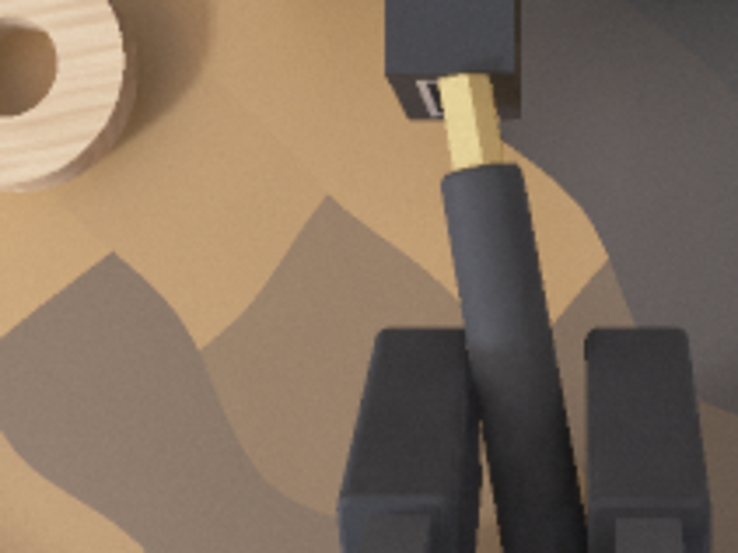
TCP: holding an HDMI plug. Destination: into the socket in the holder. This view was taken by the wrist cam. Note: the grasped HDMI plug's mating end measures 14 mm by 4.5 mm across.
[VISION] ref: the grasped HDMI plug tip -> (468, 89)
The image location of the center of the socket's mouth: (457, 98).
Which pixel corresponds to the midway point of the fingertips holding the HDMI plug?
(532, 409)

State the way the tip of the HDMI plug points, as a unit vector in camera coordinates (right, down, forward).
[-0.16, -0.97, 0.16]

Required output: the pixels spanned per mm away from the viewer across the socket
2.2

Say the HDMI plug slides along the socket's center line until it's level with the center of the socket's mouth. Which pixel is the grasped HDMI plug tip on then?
(468, 85)

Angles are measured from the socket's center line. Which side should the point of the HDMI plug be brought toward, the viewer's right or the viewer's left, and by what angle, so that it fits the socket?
The viewer's right, 10°

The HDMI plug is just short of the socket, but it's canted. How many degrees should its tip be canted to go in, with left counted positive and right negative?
-10°

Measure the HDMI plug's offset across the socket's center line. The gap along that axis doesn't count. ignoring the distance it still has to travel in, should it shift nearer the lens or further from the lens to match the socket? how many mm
further from the lens, 5.9 mm

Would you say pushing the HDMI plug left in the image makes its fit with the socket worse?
No
